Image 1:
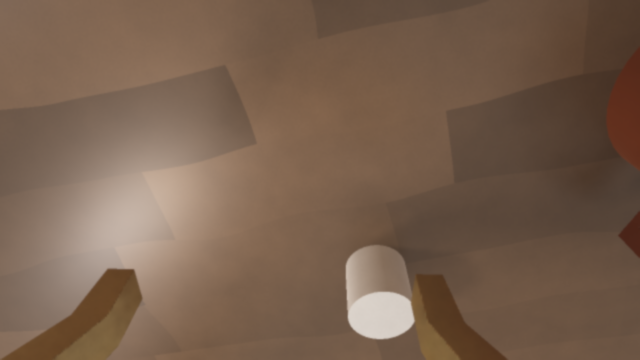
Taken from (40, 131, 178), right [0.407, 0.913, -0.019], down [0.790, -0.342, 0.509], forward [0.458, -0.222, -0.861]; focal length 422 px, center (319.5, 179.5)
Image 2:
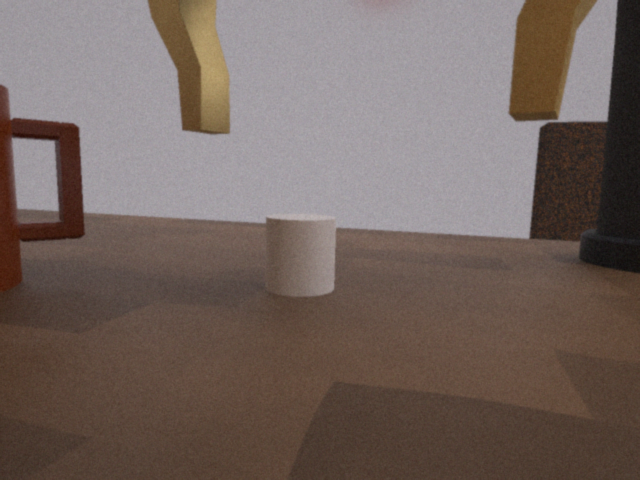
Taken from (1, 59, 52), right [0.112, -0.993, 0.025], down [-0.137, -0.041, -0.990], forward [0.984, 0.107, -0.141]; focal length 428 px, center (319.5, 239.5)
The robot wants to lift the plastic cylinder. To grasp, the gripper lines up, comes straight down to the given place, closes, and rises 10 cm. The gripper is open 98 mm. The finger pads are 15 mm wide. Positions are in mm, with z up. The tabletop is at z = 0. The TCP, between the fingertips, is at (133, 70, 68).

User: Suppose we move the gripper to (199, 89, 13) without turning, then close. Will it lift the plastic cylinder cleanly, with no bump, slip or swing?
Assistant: Yes.

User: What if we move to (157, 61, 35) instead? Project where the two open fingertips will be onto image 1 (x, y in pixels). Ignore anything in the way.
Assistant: (182, 275) and (397, 279)
